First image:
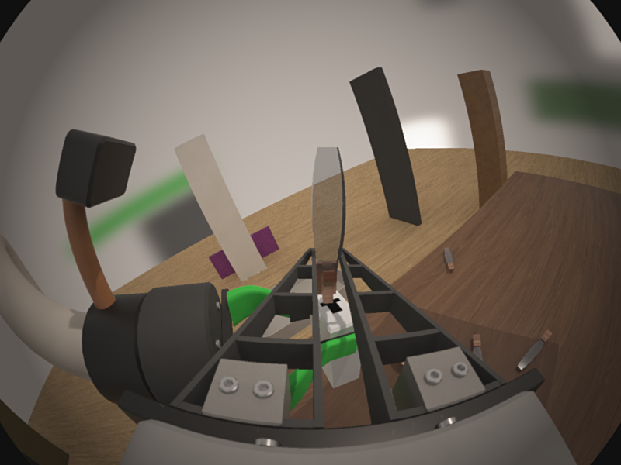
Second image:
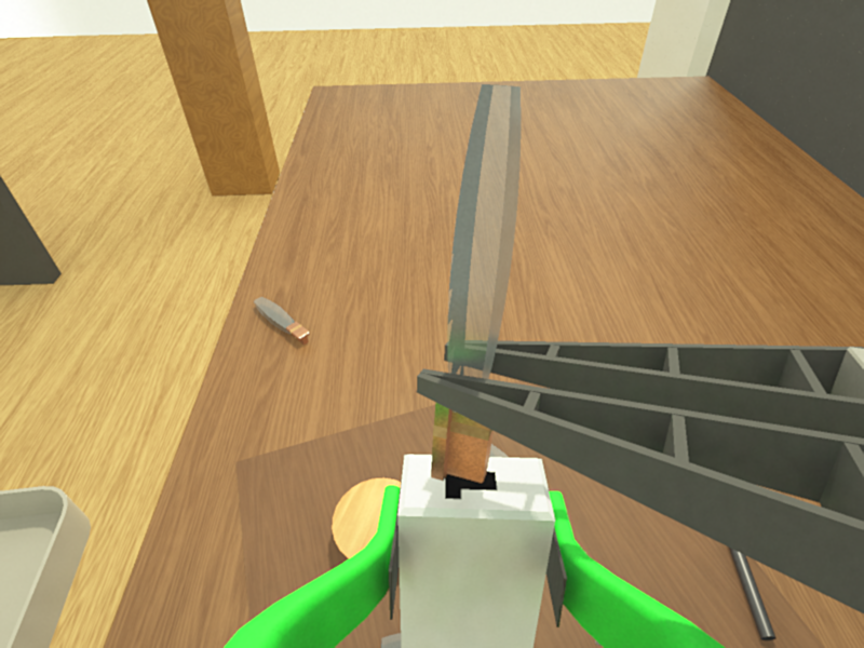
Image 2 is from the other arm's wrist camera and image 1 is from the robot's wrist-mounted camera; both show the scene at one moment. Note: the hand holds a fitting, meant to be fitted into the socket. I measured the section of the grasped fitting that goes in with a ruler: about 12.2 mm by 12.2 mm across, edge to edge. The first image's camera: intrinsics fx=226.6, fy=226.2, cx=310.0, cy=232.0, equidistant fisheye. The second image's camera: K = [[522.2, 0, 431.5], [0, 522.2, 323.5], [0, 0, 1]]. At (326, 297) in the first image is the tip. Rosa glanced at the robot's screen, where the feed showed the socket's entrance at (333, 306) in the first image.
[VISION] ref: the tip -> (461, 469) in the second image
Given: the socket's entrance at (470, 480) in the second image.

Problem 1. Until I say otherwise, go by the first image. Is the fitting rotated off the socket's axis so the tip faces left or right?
left
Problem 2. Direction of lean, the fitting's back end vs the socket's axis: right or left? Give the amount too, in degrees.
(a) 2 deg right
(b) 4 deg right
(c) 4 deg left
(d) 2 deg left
b
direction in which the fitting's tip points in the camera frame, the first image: [0.02, 0.93, 0.37]
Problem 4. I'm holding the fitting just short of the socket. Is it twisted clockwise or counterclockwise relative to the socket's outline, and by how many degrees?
Clockwise, 17 degrees.
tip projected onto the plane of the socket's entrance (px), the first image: (327, 305)
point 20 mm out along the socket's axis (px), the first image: (331, 279)
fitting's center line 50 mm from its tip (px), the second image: (481, 278)
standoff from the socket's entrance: 6.2 mm
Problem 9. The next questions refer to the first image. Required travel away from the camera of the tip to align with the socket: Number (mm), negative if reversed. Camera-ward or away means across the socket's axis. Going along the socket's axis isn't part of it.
-1.5
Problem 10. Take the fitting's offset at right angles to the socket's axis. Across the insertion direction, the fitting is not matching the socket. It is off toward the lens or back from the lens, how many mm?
Back from the lens, 1.5 mm.
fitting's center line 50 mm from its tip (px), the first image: (328, 219)
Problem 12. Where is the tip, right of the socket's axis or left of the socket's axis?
left
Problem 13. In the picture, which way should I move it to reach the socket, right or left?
right
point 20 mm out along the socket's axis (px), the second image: (474, 418)
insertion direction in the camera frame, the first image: [0.09, 0.93, 0.35]
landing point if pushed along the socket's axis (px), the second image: (460, 487)
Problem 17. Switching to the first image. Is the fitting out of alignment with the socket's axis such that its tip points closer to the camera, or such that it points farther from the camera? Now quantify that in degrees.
farther, 1 deg
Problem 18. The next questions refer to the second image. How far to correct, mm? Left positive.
-2.5 mm
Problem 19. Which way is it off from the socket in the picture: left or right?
Left
